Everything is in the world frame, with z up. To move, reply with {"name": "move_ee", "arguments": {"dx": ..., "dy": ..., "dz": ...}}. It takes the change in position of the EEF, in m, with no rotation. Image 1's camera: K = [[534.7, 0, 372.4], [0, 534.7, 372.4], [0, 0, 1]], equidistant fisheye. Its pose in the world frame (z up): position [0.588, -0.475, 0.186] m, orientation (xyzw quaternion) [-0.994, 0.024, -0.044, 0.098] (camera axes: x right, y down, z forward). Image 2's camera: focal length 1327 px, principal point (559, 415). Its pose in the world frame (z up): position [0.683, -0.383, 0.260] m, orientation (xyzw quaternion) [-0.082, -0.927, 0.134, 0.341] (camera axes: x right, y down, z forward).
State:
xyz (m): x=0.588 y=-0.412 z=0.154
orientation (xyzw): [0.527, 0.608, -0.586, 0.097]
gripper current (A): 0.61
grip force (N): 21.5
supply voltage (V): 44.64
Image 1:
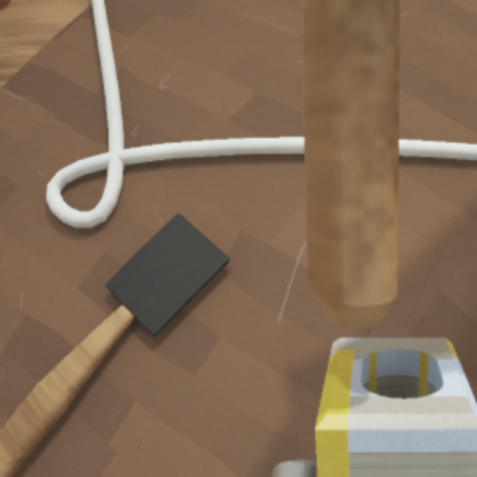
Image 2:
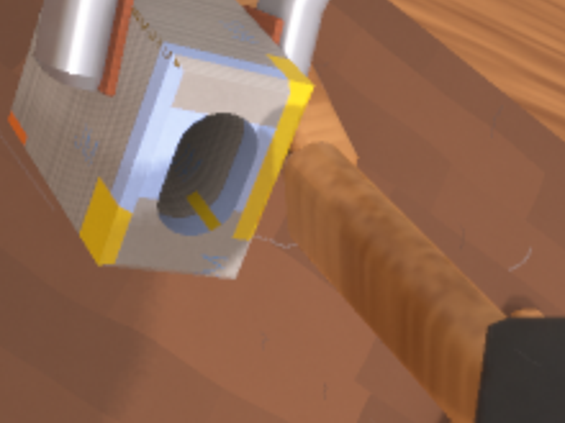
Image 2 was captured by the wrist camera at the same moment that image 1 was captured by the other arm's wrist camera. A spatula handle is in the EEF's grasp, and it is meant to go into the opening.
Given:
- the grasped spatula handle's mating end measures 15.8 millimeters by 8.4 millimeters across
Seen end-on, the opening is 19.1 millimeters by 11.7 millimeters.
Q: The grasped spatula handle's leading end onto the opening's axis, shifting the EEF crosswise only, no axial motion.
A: {"name": "move_ee", "arguments": {"dx": 0.008, "dy": 0.003, "dz": -0.005}}
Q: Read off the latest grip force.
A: 21.5 N
